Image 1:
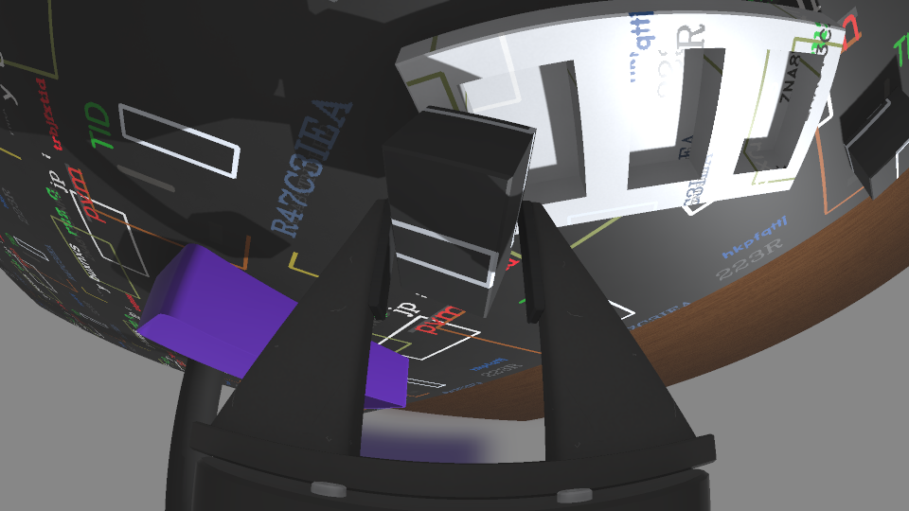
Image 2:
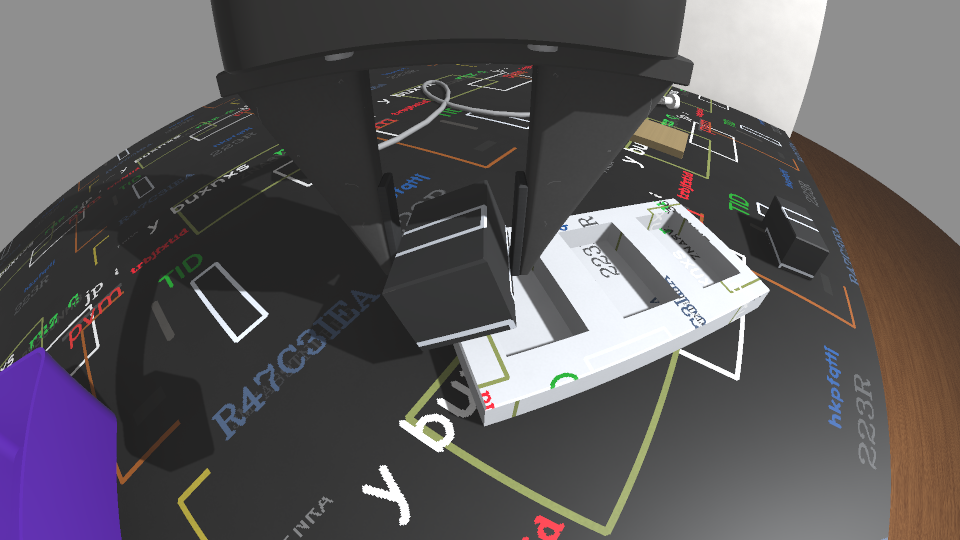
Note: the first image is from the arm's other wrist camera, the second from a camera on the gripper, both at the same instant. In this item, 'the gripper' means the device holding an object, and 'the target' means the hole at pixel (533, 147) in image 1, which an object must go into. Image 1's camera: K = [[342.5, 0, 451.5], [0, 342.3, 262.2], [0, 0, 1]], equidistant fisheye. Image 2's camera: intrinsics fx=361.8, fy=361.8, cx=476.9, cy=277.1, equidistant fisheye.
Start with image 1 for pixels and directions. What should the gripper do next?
Tilt the object's tail end 20° right and 12° to the far side, pivoting on its leading end. Roll it 19° counterclockwise, as seen from its tail end. Move the object 18.2 mm right and 5.2 mm to the near side. Then slide it straight in.
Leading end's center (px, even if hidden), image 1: [475, 192]
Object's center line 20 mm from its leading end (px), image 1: [446, 237]
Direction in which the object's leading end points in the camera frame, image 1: [0.39, -0.70, 0.60]
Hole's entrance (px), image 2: [518, 288]
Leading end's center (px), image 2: [471, 285]
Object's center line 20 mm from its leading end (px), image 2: [446, 235]
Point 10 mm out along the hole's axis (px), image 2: [521, 268]
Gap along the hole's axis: 10.5 mm
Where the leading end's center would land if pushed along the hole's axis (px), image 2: [471, 307]
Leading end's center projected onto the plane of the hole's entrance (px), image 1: [474, 167]
